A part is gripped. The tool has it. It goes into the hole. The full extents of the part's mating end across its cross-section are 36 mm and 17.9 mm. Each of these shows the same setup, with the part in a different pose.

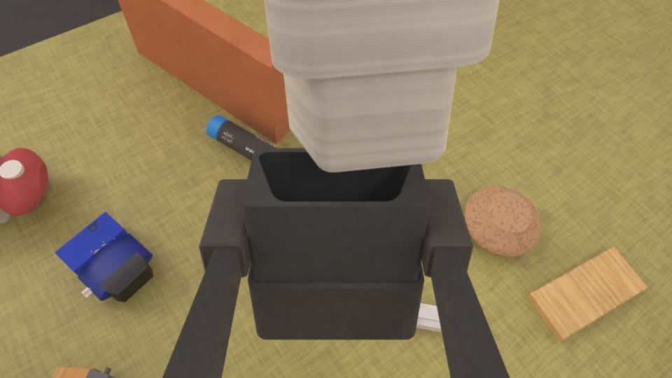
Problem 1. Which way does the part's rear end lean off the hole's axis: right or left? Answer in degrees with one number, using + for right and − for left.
-2
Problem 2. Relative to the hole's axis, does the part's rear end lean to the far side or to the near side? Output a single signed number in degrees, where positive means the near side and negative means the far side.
2

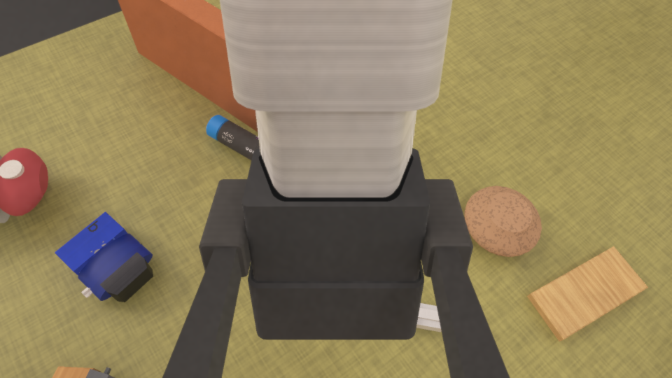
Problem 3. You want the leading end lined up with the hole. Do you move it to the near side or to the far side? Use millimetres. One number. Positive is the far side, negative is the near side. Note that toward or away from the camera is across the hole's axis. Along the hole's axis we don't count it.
-0.4
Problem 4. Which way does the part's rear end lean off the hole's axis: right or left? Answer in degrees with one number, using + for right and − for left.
0
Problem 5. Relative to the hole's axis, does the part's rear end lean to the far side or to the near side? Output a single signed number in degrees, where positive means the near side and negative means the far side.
0

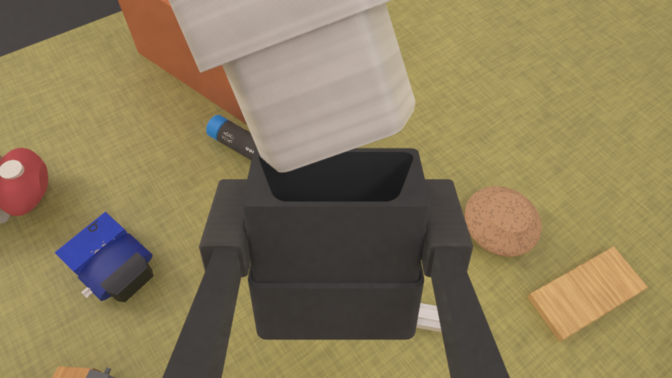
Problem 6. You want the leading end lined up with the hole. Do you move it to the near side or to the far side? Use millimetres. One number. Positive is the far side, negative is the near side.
4.0
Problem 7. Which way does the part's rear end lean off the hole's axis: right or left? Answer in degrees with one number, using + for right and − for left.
-20
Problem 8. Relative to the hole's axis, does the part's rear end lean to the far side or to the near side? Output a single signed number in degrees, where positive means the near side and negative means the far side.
-20

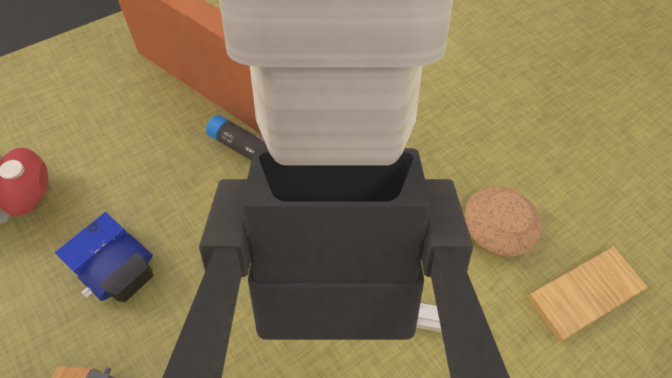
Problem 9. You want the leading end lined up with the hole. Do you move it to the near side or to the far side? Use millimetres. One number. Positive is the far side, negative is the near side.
0.0
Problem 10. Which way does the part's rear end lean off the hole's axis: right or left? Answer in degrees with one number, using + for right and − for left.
0
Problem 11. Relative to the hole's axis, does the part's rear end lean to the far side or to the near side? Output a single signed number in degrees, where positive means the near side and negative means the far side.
0

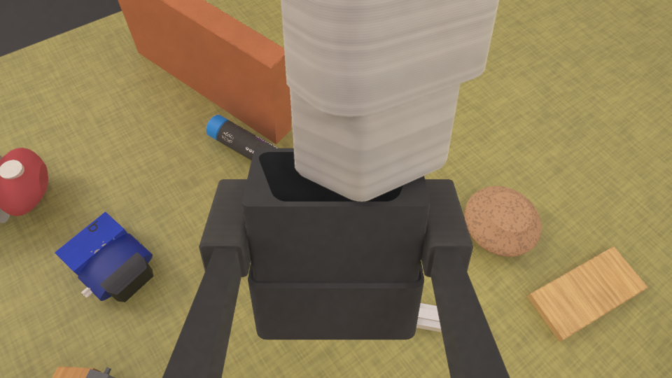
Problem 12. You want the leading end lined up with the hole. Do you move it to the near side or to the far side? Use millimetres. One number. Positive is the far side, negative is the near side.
-1.6
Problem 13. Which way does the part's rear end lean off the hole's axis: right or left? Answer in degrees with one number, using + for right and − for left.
0
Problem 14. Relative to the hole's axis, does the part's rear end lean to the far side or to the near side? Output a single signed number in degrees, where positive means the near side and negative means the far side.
0

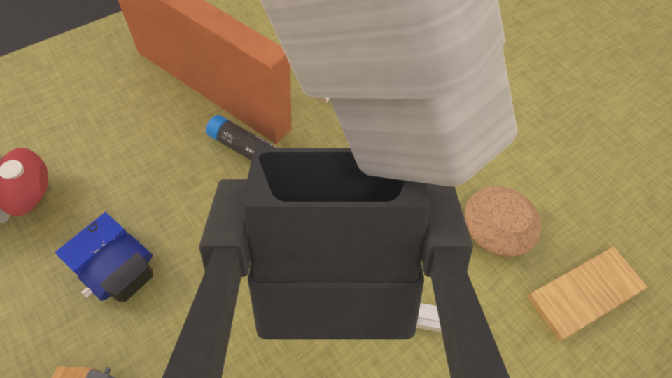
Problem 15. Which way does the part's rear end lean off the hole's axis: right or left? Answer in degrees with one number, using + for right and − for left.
-21

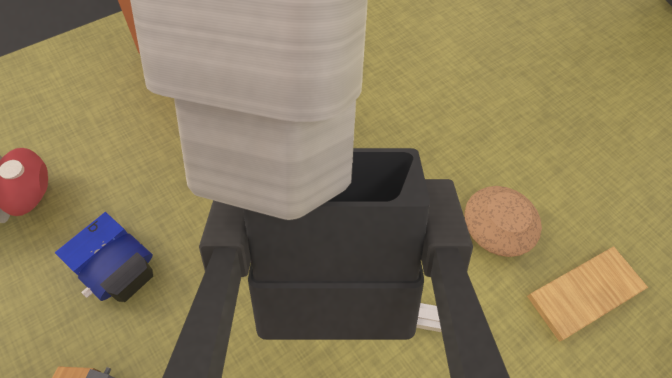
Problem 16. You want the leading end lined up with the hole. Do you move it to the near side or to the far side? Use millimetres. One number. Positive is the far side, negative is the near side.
5.2
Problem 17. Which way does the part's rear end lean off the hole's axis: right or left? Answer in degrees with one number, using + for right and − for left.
3
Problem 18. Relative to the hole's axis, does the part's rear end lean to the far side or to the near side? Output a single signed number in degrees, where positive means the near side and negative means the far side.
-6

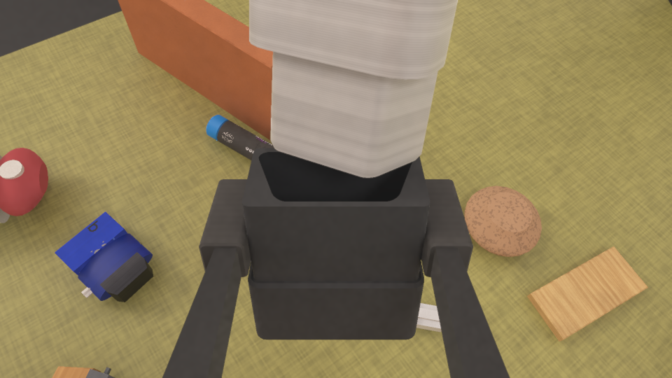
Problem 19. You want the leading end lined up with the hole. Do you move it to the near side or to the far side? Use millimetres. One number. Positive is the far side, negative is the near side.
-4.3
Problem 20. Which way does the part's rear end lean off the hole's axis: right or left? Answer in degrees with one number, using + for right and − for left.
5
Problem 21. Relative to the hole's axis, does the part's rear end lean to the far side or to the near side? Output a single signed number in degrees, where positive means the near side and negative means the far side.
-9
